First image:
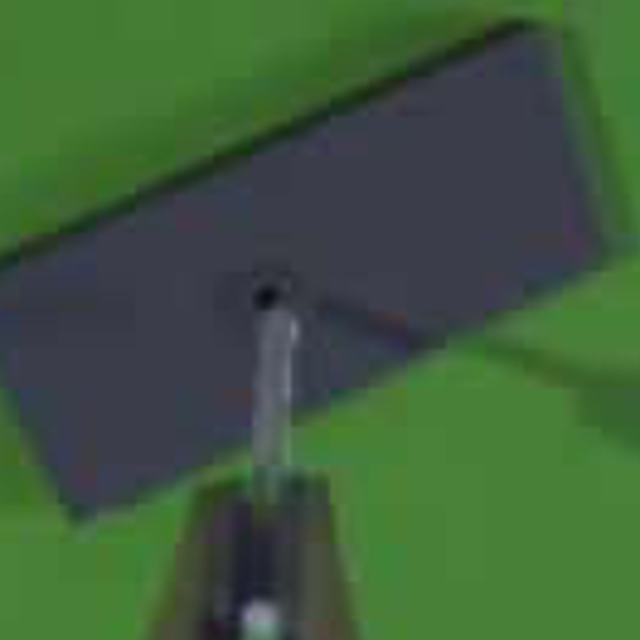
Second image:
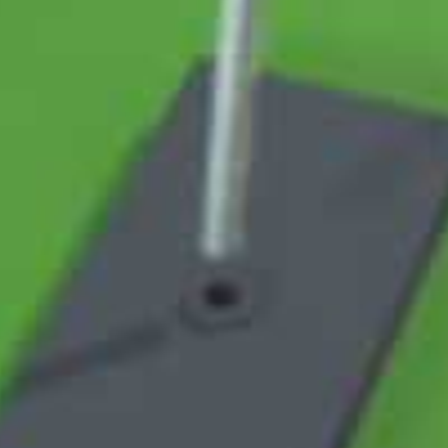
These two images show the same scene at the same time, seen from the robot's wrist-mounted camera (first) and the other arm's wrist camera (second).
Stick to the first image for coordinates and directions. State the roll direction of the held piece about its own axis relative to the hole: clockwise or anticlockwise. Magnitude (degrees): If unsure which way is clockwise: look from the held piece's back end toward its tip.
Unclear from this view: somewhere between 33 deg clockwise and 1 deg clockwise. A closer look or another angle would help.
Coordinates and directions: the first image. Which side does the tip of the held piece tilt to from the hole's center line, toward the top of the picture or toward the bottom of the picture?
up
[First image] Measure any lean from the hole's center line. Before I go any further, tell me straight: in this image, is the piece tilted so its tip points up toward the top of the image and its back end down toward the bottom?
Yes
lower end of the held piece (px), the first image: (278, 319)
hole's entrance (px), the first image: (269, 300)
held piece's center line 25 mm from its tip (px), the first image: (272, 416)
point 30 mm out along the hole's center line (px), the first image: (344, 380)
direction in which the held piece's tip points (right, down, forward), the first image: [-0.06, -0.47, 0.88]
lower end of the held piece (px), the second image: (220, 249)
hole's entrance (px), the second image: (221, 295)
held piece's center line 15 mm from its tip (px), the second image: (232, 120)
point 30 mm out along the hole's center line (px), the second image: (206, 89)
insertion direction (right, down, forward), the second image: [0.06, 0.59, 0.81]
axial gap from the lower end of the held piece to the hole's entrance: 6.3 mm
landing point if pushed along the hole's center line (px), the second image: (223, 289)
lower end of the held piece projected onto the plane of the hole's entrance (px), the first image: (264, 304)
